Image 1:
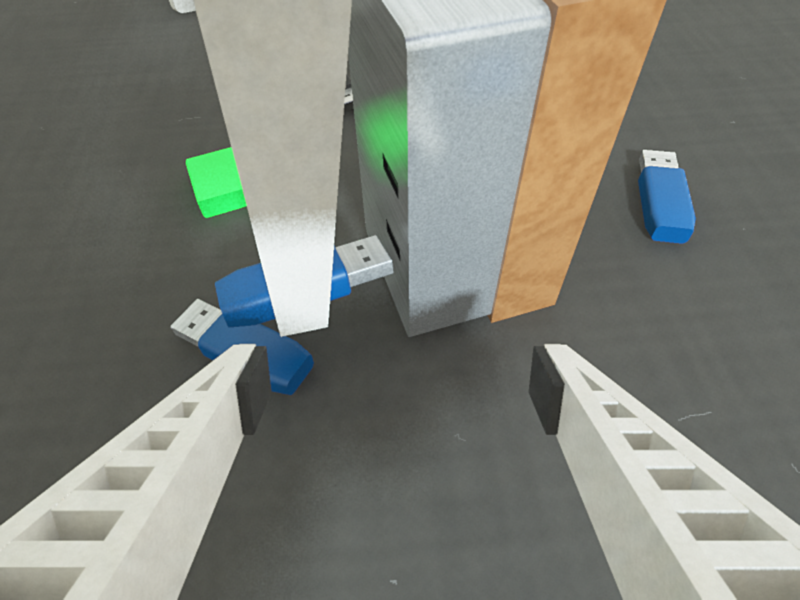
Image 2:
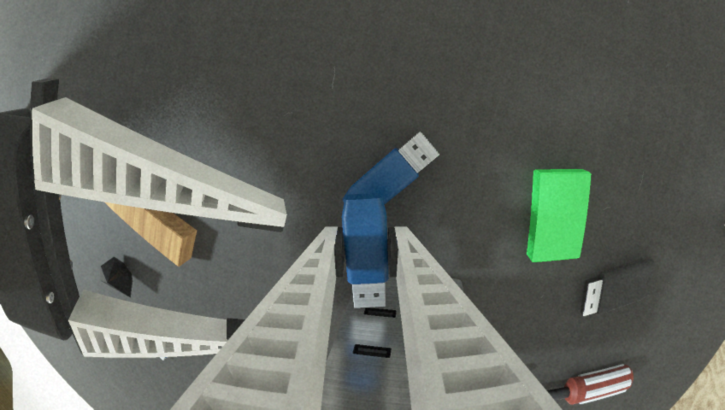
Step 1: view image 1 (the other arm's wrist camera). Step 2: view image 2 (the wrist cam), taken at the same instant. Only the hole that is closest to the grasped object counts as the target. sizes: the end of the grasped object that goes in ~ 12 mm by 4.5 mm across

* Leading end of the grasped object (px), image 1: (384, 253)
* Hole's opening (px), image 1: (393, 240)
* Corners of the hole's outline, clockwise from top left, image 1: (386, 218), (400, 249), (400, 262), (386, 230)
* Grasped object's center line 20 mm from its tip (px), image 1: (311, 276)
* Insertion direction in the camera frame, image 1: [0.95, -0.26, 0.17]
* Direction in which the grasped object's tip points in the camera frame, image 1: [0.93, -0.31, 0.22]
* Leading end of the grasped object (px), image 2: (369, 304)
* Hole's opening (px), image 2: (380, 312)
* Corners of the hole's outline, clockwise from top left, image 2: (365, 307), (396, 310), (395, 317), (363, 314)
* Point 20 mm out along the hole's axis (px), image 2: (382, 268)
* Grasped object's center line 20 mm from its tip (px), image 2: (367, 258)
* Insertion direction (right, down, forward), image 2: [-0.02, 0.96, 0.29]
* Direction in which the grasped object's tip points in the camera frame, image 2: [0.06, 0.96, 0.28]
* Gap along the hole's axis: 3.6 mm
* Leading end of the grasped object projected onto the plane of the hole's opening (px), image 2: (369, 311)
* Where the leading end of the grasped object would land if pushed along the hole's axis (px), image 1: (397, 250)
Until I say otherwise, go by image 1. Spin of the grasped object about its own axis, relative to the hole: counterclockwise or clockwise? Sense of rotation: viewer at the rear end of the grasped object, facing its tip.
Counterclockwise
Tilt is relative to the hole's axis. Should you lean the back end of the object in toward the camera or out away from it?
away
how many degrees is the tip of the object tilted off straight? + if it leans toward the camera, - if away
-3.0°
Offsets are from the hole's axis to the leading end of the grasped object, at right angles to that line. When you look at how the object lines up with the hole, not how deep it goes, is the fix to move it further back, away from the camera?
Yes
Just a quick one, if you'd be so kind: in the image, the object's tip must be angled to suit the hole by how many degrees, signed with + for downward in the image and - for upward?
+3.1°
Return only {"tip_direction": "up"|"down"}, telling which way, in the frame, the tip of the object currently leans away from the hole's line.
{"tip_direction": "up"}
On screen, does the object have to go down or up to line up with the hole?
Up
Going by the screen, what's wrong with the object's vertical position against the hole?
It's low
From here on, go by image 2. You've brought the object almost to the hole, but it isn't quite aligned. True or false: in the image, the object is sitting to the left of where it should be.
True
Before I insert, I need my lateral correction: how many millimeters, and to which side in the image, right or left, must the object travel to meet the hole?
4.1 mm, right
